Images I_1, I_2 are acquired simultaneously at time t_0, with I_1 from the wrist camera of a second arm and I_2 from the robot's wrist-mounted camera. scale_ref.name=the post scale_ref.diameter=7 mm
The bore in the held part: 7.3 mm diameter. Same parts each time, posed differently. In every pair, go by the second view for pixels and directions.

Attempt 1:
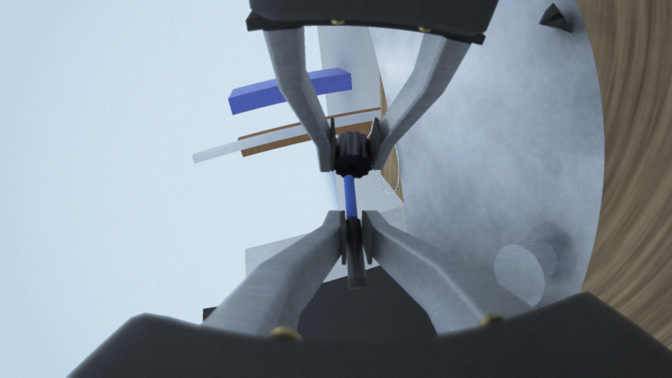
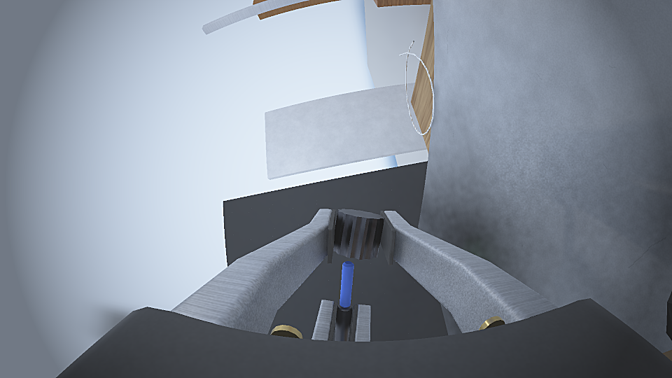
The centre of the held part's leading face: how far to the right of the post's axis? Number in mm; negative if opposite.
3.3
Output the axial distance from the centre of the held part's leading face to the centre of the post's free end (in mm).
7.5

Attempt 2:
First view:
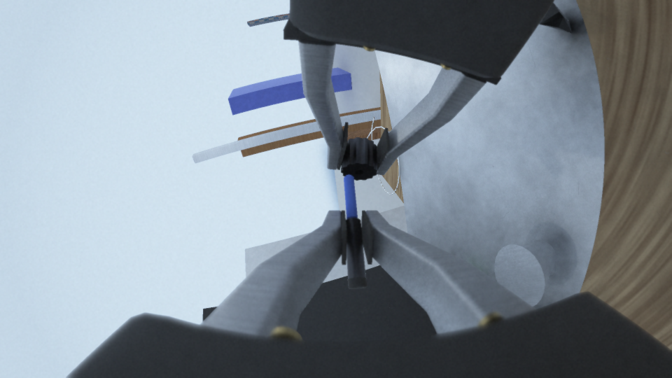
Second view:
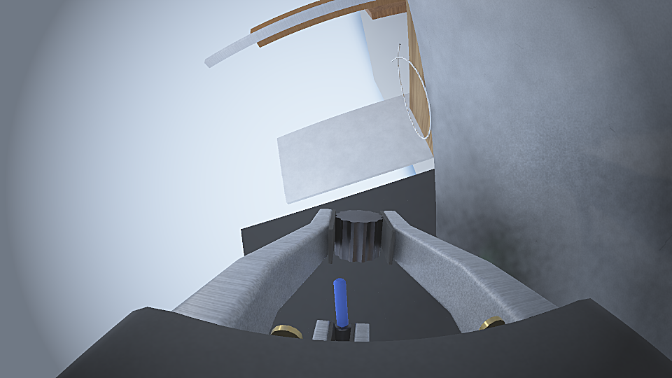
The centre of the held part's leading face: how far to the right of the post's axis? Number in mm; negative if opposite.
11.3
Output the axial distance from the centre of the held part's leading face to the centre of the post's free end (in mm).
11.9

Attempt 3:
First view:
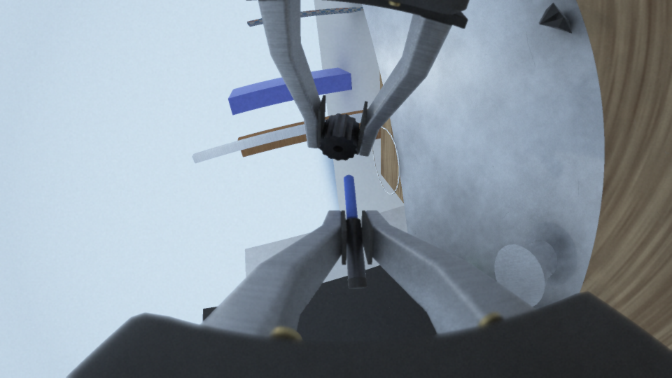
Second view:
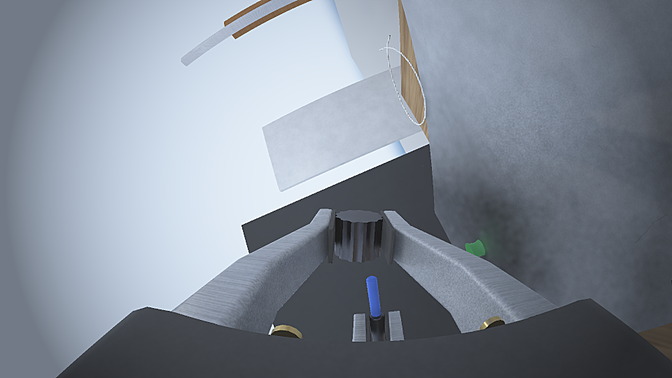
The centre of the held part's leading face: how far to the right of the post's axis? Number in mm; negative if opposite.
-6.3
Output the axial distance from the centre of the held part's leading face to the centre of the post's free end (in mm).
21.1

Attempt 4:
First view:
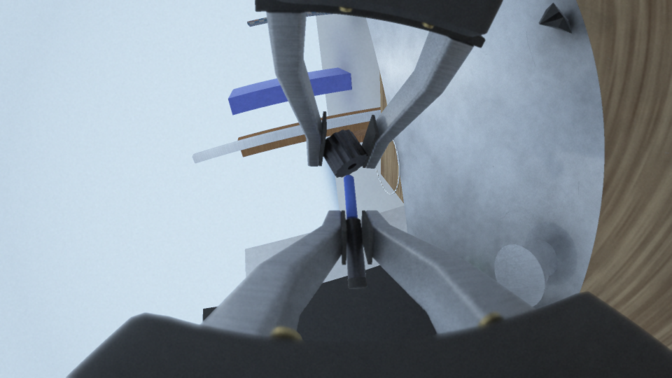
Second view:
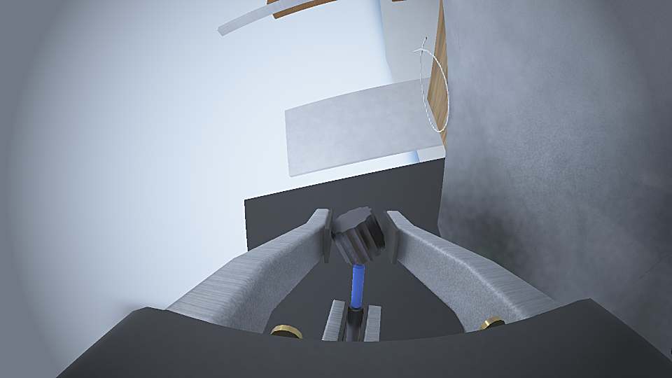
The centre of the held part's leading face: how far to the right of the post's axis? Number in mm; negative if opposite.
3.3
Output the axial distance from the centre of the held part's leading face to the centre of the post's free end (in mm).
9.1

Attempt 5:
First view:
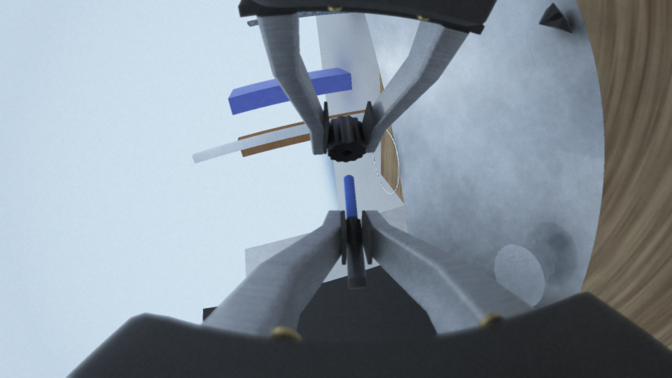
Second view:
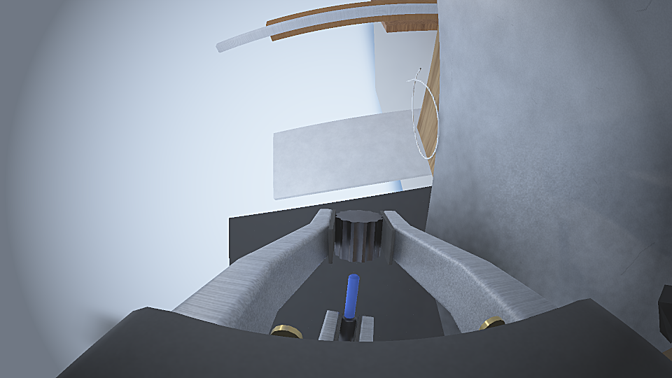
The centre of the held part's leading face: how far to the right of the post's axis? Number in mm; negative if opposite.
0.3
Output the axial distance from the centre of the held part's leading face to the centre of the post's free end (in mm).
16.8
